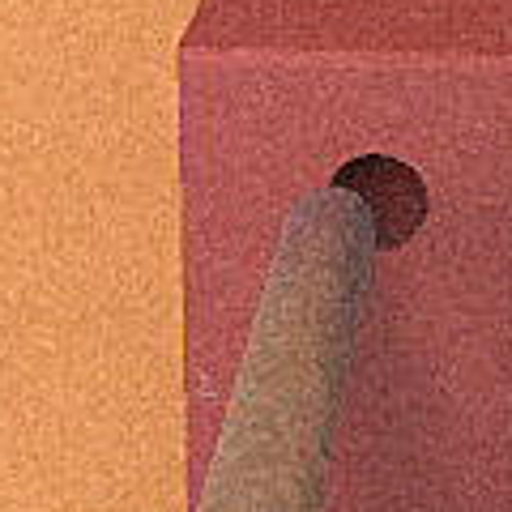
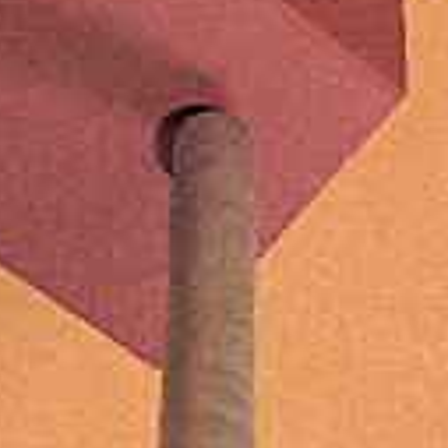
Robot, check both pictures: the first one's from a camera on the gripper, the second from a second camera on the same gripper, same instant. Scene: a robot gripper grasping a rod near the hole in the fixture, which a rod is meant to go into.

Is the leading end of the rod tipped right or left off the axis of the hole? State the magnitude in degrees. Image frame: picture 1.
1° left
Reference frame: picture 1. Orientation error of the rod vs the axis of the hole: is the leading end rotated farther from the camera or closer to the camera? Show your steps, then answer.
If it were straight, the rod would be seen about 28° from end-on
It's seen about 21° from end-on
Its rear end leans 28 - 21 = 7° closer to the camera, so its leading end points farther from the camera
Answer: farther
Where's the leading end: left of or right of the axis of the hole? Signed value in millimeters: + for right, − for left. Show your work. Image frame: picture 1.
Leading end at [330, 231], hole at [376, 202]
Gap along the axis ≈ 4.2 mm
Pushed straight in, it lands at [340, 201]
Its miss has a component of 35.4 px left
Scale that way ≈ 15.41 px/mm
Offset = 35.4 / 15.41 = 2.3 mm
Answer: -2.3
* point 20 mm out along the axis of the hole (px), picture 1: [331, 355]
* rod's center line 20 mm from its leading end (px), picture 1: [297, 359]
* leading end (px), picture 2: [214, 145]
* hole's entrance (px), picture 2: [197, 144]
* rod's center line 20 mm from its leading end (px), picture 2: [210, 302]
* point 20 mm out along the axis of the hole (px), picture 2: [179, 271]
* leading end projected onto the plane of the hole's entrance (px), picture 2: [217, 121]
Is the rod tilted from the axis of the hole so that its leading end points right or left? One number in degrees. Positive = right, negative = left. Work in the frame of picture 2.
-3
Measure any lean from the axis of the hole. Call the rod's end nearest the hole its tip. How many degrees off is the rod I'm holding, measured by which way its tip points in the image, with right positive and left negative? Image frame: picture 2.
-3°
